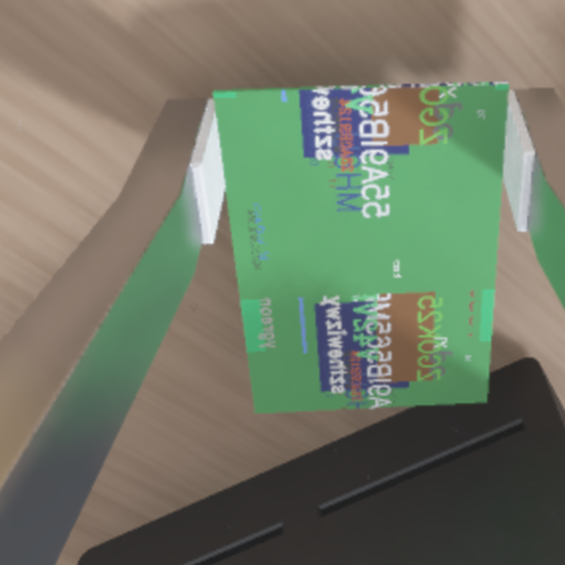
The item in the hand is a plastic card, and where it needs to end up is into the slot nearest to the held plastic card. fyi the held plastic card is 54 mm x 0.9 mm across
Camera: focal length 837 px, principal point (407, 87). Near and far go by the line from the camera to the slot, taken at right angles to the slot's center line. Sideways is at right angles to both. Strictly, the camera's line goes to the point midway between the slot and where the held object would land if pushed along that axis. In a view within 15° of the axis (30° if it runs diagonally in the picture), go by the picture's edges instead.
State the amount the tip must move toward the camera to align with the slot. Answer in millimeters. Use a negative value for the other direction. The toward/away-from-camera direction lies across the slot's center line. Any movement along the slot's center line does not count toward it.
2
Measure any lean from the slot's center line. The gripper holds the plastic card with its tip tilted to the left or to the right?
The tip is tilted to the left.
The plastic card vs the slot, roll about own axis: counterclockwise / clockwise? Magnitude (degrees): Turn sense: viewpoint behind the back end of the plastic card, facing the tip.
clockwise, 6°
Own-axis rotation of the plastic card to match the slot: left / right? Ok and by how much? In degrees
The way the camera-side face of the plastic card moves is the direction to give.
right, 6°
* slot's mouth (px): (420, 468)
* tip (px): (371, 406)
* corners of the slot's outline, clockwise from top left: (322, 507), (518, 421), (521, 428), (322, 514)
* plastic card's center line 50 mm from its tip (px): (366, 239)
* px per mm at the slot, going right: 4.2
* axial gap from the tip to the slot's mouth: 25 mm
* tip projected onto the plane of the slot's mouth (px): (414, 462)
